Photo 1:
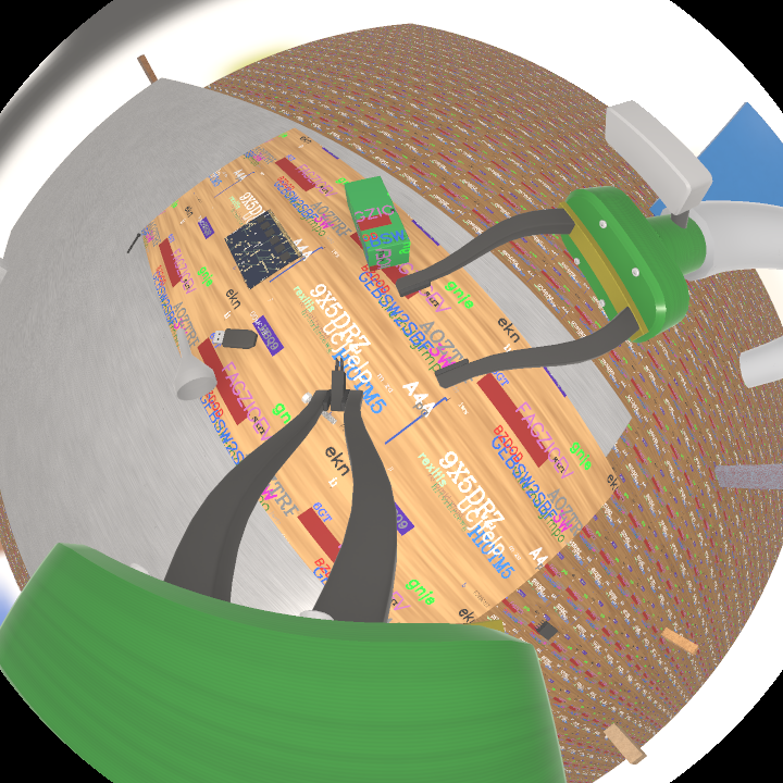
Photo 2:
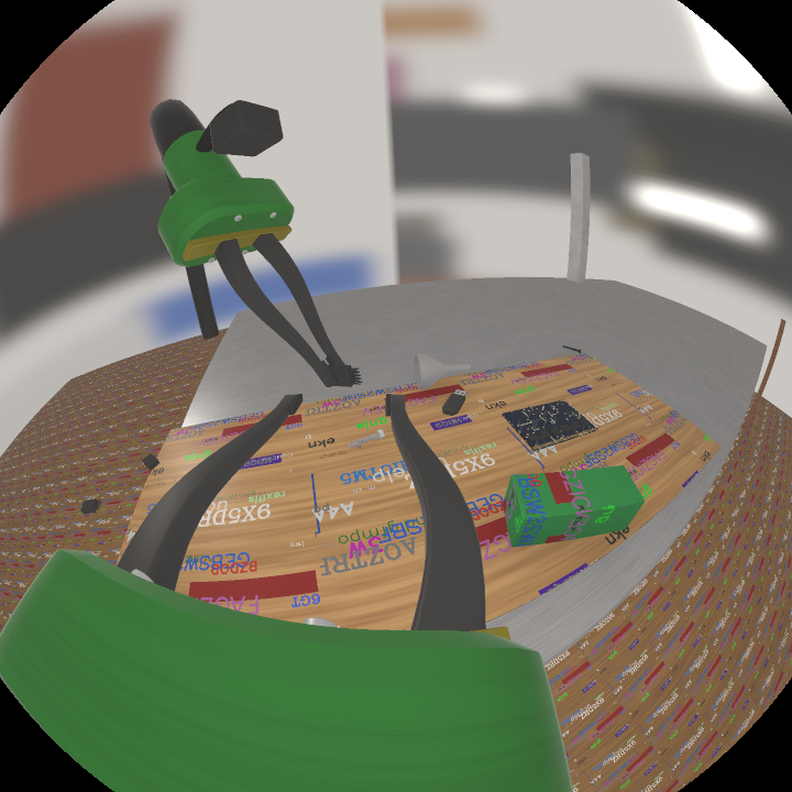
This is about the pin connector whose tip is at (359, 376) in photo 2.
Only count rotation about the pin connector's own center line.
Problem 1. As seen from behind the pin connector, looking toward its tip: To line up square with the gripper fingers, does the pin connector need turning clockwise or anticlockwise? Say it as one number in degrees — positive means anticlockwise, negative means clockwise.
4
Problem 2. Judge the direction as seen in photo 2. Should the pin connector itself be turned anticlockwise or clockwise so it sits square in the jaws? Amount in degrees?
clockwise, 4°
